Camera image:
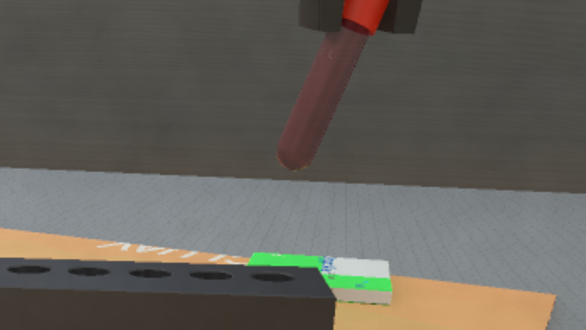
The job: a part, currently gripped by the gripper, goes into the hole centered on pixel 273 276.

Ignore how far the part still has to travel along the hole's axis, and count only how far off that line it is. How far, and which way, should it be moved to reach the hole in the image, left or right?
2 mm left
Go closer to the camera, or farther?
Farther.
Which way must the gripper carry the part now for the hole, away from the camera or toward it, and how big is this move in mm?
Away from the camera, 7 mm.
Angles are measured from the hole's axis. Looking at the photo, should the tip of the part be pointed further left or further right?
It should be pointed further right.
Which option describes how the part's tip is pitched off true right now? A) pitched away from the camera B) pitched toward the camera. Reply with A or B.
B
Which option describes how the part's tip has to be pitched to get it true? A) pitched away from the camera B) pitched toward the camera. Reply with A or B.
A
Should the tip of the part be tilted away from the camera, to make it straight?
Yes
